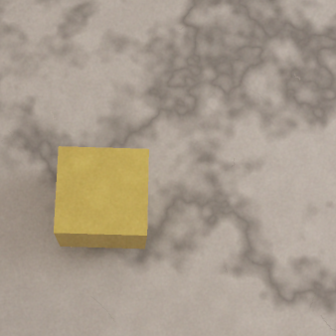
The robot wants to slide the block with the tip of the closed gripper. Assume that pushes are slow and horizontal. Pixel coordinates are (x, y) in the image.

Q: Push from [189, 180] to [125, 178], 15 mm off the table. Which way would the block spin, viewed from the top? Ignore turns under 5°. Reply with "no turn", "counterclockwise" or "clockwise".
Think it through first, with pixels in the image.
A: In the image, it goes mostly left.
The center of mass is at [103, 199].
The push's line passes above the center of mass.
Pushing left, above the center of mass, turns it counterclockwise.
Answer: counterclockwise
